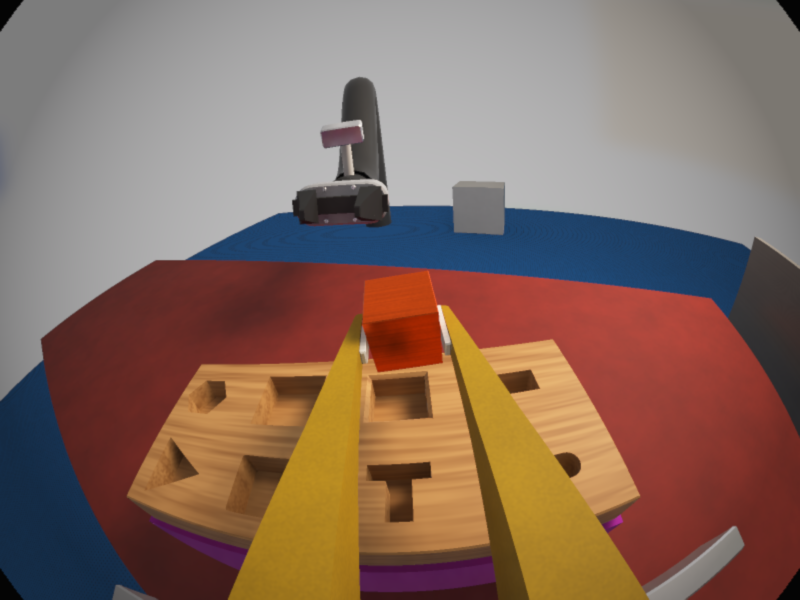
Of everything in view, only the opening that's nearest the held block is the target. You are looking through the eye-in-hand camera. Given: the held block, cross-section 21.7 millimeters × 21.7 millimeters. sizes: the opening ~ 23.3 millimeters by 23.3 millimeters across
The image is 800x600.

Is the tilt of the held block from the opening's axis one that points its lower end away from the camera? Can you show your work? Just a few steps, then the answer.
If it were straight, the held block would be seen about 52° from end-on
It's seen about 43° from end-on
Its tail end leans 52 - 43 = 9° towards the camera, so its lower end points away from the camera
Final answer: yes
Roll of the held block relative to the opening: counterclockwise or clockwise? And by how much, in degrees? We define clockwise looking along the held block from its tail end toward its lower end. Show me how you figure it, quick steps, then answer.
Across its lower end, its midline runs from [377, 349] to [437, 340]
Matched to the opening, that would run from [377, 348] to [438, 340]
So it's rolled about 2° counterclockwise
Final answer: 2° counterclockwise
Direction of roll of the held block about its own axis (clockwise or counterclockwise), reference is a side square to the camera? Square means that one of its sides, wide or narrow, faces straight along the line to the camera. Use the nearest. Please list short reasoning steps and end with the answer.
Across its lower end, its midline runs from [377, 349] to [437, 340]
Square to the camera, that would run from [377, 350] to [437, 338]
So it's rolled about 3° clockwise
Final answer: clockwise
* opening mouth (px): [397, 395]
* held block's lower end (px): [407, 344]
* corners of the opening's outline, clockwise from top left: [371, 377], [424, 373], [428, 415], [367, 419]
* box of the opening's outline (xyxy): [367, 373, 428, 419]
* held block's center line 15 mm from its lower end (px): [401, 313]
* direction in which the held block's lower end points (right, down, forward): [0.15, 0.77, 0.62]
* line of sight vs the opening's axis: 42°
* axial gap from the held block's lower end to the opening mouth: 25.5 mm
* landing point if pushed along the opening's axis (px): [412, 393]
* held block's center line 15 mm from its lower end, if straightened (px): [403, 308]
